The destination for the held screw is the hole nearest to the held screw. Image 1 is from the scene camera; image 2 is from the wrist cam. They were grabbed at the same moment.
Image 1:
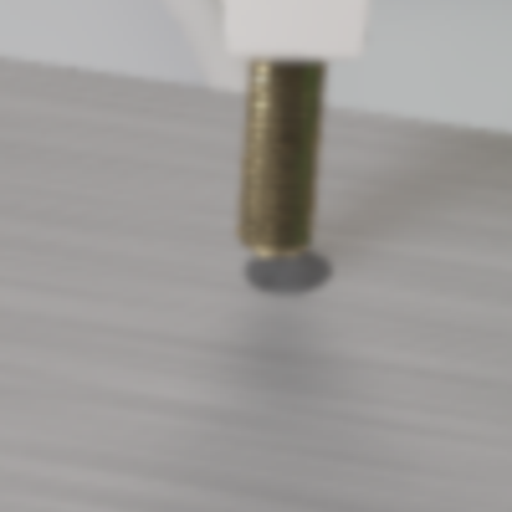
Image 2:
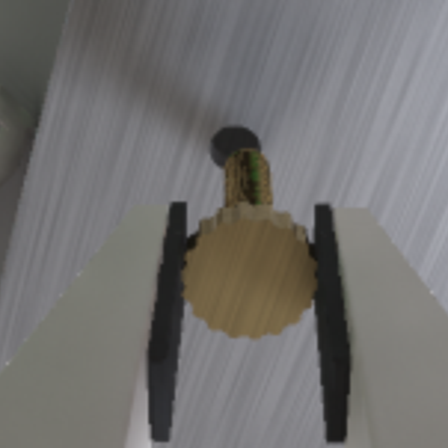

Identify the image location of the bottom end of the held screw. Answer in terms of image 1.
(274, 238)

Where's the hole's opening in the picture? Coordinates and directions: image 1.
(287, 271)

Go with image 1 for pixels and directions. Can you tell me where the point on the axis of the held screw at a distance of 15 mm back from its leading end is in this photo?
(288, 66)

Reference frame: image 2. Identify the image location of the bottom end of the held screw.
(247, 168)

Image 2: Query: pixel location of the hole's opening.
(235, 149)

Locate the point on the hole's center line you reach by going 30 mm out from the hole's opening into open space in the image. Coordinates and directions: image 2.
(229, 267)

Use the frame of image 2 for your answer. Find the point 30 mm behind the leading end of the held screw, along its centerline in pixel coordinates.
(249, 275)

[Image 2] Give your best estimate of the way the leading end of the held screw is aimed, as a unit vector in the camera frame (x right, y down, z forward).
[-0.02, -0.26, 0.96]

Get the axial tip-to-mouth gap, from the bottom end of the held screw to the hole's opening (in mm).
3.9 mm

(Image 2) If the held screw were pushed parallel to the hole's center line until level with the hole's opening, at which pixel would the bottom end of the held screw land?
(247, 155)

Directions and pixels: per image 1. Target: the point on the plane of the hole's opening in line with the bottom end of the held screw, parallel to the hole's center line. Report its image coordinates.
(275, 282)

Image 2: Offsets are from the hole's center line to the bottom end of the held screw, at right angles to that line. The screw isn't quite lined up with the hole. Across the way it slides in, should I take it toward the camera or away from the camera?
toward

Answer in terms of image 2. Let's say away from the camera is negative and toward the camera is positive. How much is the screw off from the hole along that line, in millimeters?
-0.9 mm

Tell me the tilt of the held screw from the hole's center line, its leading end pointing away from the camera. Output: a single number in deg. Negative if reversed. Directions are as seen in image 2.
5

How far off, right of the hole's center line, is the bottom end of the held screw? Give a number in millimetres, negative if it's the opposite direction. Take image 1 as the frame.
-1.0

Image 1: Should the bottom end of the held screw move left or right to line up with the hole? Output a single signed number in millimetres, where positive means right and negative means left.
1.0
